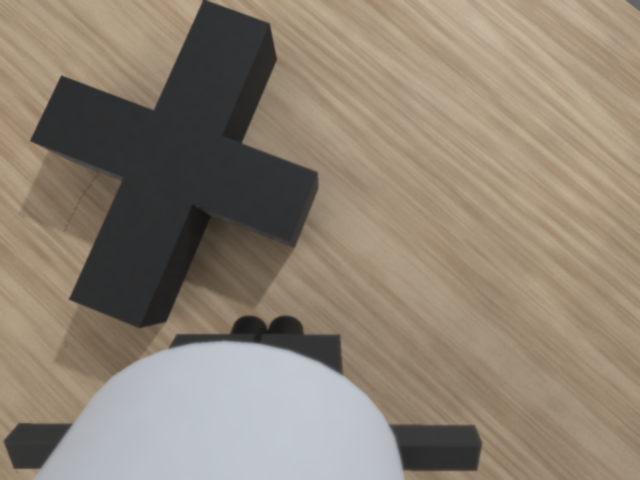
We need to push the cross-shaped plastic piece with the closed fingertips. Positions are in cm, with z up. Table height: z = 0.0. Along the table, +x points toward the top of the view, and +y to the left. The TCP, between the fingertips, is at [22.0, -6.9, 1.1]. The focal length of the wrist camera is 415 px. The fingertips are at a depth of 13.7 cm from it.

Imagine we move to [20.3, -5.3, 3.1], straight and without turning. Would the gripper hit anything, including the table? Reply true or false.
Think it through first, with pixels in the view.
Path of the gripper's tip: [269, 333] to [202, 400]
Height above the table: 1.1 cm to 3.1 cm
Nothing is in the way.
Answer: false

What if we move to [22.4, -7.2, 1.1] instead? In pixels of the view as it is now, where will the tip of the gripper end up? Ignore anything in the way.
[278, 318]

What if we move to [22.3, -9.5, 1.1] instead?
[346, 323]
